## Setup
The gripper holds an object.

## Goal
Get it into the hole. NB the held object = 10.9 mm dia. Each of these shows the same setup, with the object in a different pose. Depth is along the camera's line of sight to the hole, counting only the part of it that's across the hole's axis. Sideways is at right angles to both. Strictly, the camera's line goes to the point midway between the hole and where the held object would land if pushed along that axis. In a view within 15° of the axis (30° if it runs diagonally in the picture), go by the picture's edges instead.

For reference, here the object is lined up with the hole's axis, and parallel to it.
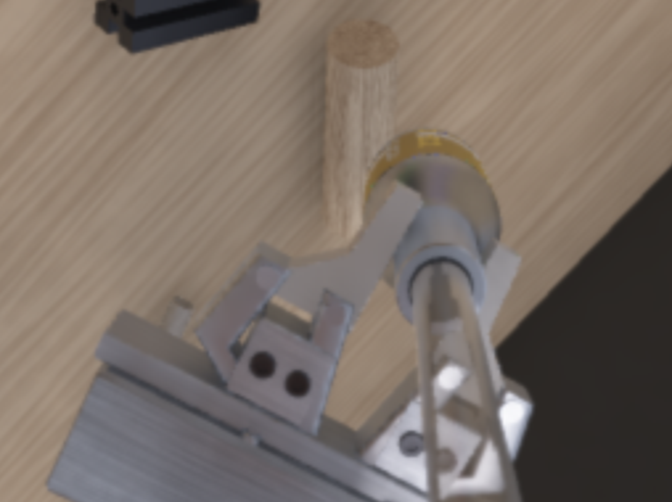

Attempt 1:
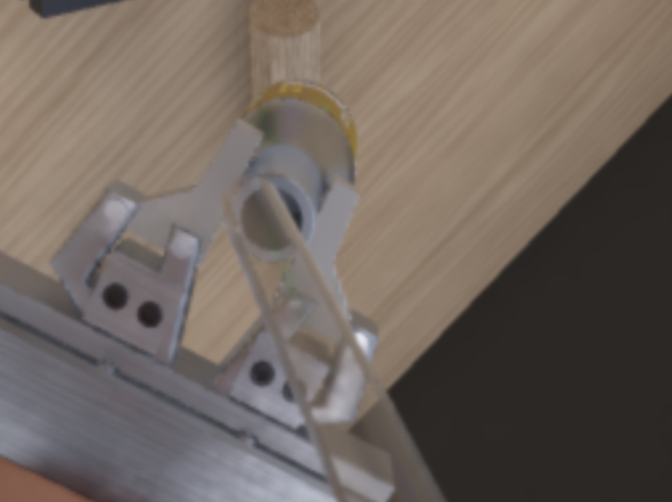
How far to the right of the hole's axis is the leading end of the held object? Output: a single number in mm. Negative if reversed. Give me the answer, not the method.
-1
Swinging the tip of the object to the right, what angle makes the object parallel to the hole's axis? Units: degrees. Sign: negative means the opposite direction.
+14.3
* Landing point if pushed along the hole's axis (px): (263, 179)

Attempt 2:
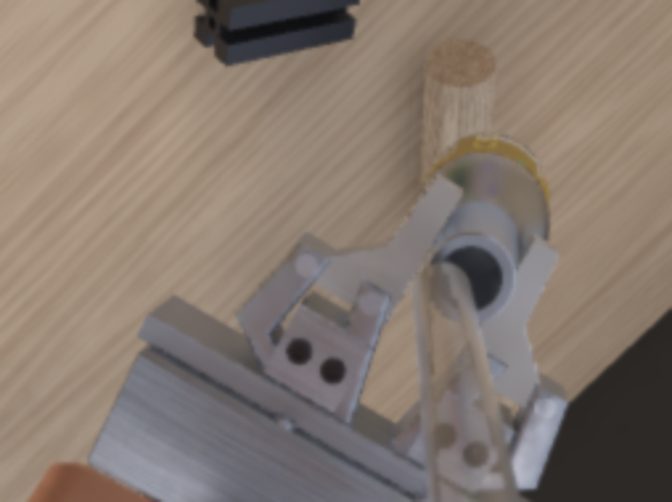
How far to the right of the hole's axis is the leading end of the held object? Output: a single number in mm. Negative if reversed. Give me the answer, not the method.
-5
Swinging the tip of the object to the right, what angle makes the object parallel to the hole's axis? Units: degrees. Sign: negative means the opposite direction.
+6.5
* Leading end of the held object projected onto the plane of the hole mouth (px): (443, 285)

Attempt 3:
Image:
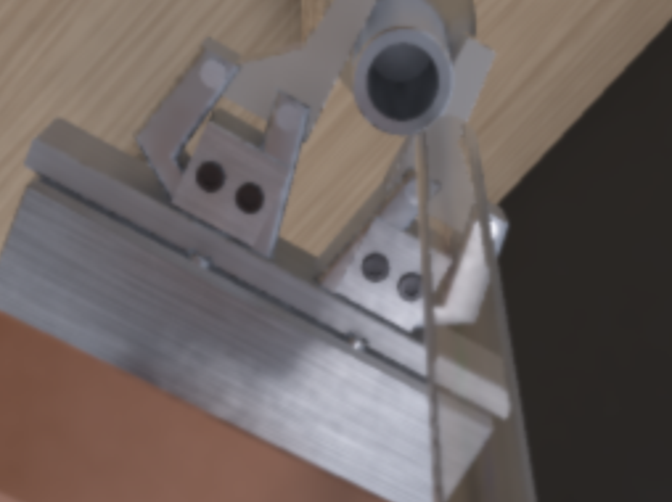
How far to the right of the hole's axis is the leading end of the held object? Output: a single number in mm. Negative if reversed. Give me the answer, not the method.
+8
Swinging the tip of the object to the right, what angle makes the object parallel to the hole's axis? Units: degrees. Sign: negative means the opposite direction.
0.0
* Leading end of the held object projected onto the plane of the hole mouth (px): (446, 146)

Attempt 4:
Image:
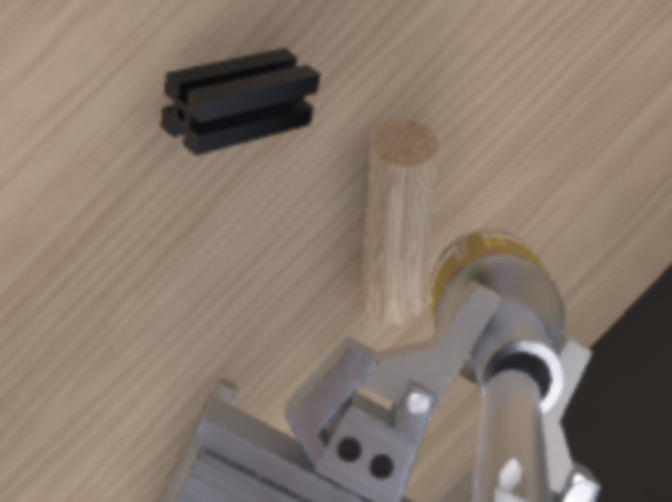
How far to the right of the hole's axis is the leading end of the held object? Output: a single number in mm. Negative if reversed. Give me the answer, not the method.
-3
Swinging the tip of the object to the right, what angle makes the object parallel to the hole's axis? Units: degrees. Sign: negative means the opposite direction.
-3.5
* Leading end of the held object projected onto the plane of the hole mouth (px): (506, 381)

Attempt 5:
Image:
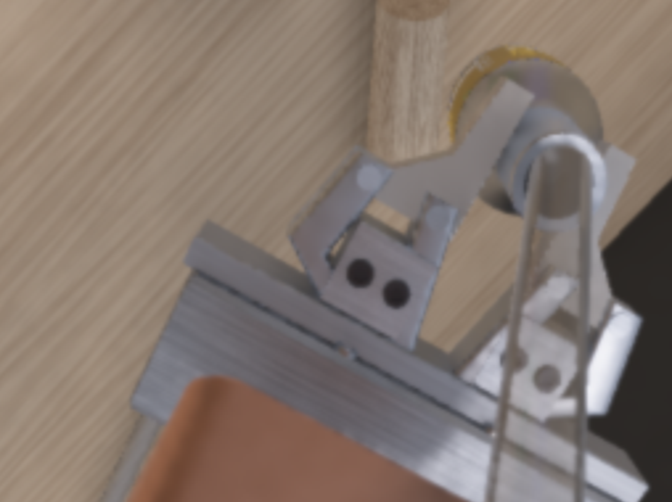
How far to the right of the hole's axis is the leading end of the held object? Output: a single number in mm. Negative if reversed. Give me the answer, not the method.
0
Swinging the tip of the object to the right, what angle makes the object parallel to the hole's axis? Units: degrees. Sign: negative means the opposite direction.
-8.3
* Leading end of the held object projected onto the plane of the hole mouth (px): (559, 174)

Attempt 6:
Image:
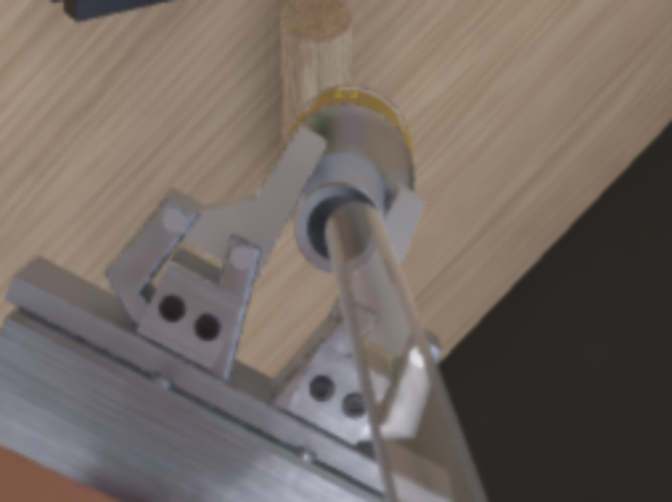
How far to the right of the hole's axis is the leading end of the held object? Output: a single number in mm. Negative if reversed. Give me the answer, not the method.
+3
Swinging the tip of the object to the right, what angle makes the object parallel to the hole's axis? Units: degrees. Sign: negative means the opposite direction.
+6.6
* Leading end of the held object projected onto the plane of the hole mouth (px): (356, 217)

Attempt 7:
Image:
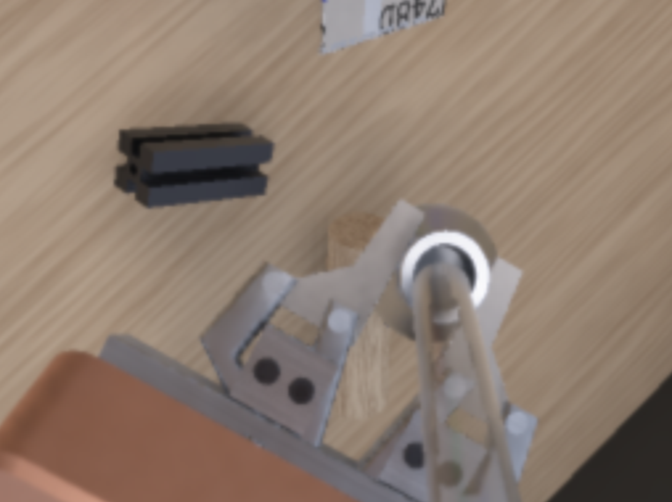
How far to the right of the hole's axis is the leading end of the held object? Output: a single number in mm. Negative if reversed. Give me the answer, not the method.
-1
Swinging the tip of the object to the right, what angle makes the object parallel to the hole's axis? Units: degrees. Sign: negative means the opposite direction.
-0.3
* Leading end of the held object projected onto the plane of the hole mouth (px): (439, 291)
